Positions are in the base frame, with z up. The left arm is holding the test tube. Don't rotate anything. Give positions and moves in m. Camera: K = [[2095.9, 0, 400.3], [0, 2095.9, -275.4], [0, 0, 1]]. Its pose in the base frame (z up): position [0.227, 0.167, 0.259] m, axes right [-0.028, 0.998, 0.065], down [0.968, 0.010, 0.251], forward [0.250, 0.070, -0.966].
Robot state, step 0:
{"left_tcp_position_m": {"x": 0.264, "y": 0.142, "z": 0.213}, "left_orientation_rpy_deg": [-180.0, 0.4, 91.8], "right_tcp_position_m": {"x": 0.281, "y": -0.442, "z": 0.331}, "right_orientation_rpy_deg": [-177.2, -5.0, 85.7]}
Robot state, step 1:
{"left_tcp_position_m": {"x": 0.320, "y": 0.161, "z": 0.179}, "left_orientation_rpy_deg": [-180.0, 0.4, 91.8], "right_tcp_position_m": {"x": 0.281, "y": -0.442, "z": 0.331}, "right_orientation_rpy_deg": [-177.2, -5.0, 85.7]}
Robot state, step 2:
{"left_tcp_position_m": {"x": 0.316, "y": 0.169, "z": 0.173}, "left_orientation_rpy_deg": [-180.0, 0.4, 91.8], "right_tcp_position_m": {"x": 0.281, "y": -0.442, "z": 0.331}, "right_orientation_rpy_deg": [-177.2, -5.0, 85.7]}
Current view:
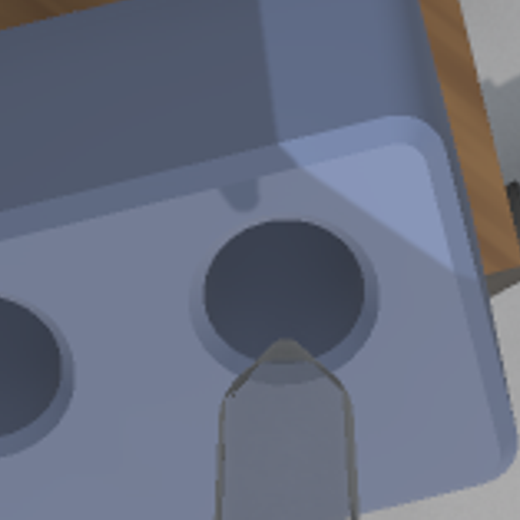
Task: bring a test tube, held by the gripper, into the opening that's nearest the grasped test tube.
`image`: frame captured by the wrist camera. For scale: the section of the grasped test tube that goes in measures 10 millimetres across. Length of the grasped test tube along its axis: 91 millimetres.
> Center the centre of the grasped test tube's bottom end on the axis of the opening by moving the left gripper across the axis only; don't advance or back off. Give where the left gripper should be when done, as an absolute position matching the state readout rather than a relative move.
{"x": 0.315, "y": 0.169, "z": 0.173}

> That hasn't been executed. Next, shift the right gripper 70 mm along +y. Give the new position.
{"x": 0.281, "y": -0.372, "z": 0.331}
